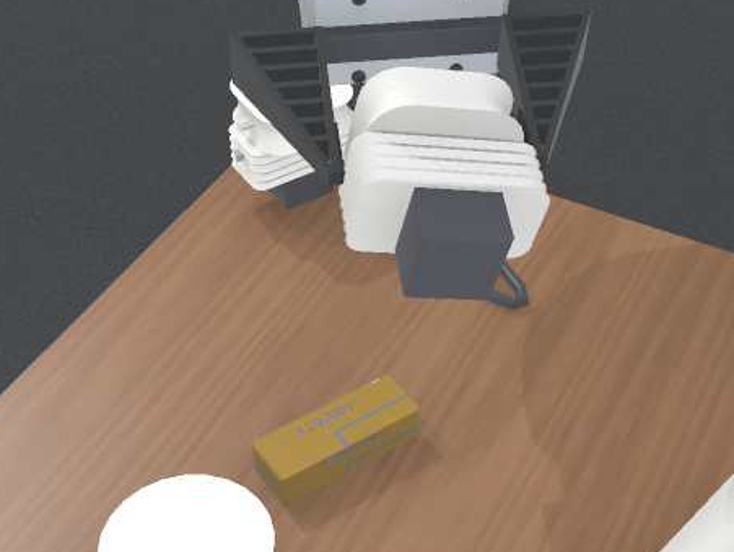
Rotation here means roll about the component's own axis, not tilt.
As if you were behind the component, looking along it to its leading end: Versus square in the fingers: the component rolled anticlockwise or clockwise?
anticlockwise
